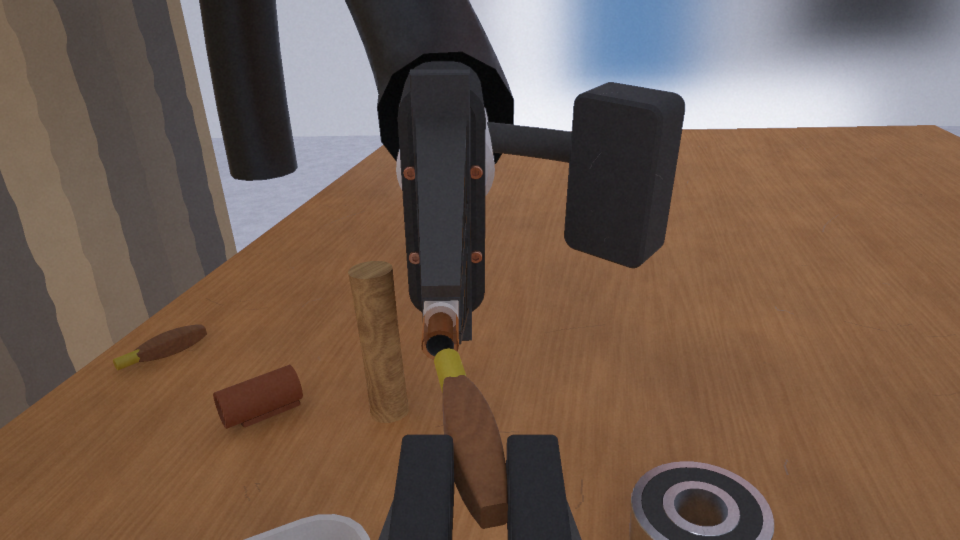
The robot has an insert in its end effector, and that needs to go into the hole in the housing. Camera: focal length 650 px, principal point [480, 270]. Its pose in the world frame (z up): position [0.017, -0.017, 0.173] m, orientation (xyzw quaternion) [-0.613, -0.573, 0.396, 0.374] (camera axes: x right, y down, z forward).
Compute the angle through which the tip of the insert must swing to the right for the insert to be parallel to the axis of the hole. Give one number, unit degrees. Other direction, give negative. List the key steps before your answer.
Tip at [446, 358]
30 mm back along its center line: [473, 446]
If it were straight, that would be at [445, 449]
The difference has a component of 27.6 px to the right
At about 4.88 px/mm, that's 27.6 / 4.88 = 5.7 mm
Its tail end leans asin(5.7 / 30) = 11° that way, so its tip points to the left
=> 11
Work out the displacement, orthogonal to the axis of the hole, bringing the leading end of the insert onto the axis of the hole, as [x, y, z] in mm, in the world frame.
[-0.3, -2.1, -3.2]
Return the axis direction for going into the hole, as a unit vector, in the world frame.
[-0.99, 0.00, 0.11]
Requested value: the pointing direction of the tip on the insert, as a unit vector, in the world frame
[-0.98, -0.19, 0.11]
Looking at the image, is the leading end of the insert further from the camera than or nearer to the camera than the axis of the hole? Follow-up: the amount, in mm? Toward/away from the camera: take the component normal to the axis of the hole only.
3.4 mm nearer
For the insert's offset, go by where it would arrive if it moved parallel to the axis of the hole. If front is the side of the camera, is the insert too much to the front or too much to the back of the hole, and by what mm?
Too much to the front, 3.4 mm.
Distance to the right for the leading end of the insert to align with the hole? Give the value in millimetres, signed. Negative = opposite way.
-1.8
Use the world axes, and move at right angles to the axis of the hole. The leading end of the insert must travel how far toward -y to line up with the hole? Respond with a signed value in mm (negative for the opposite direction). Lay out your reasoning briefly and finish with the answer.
Move to the right ≈ -1.8 mm, along [-0.01, 1.00, -0.10]
Move further from the camera ≈ 3.4 mm, along [-0.11, -0.10, -0.99]
y: -1.8 × 1.0 + 3.4 × -0.1 = -2.1 mm
=> 2.1
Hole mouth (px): [440, 346]
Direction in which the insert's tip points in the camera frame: [-0.22, -0.49, 0.84]
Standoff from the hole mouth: 9.8 mm
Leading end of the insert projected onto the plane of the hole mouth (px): [447, 335]
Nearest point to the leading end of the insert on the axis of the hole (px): [439, 369]
